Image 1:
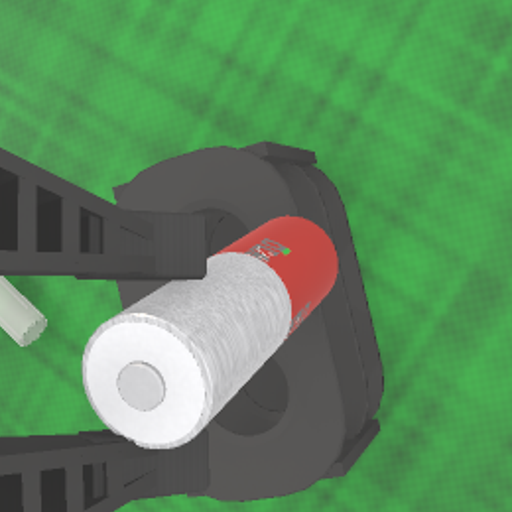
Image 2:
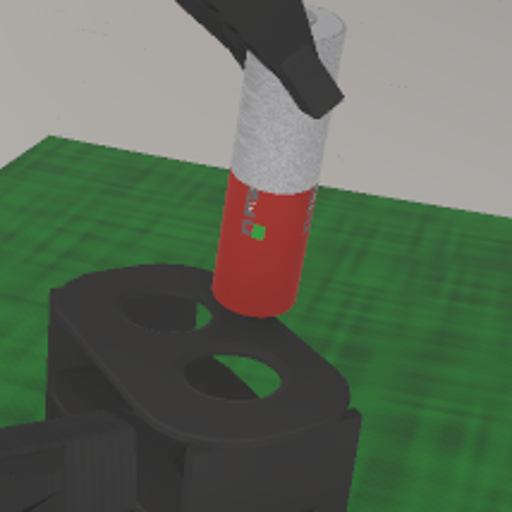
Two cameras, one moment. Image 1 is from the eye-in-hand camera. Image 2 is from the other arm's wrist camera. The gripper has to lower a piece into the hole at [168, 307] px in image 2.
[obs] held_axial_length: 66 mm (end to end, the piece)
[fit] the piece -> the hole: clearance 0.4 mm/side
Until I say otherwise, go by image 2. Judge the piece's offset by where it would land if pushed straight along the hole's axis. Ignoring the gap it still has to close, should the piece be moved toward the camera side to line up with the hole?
Yes
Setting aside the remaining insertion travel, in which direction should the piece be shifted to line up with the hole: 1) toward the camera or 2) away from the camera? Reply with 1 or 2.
1
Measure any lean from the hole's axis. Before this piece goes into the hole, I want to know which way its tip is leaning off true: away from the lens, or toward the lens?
Away from the lens
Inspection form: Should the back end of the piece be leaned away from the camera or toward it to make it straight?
The back end should be leaned 9° away from the camera.
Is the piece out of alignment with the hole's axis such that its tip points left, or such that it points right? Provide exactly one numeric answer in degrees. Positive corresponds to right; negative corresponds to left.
-3
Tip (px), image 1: (292, 262)
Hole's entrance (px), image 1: (209, 254)
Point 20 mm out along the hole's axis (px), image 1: (167, 261)
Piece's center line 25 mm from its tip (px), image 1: (249, 297)
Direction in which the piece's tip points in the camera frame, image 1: [0.36, -0.25, 0.90]
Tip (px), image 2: (253, 293)
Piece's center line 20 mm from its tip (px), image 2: (267, 216)
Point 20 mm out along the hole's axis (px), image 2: (174, 222)
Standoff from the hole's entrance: 3.1 mm
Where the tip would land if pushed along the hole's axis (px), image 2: (252, 305)
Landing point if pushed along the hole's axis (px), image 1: (296, 261)
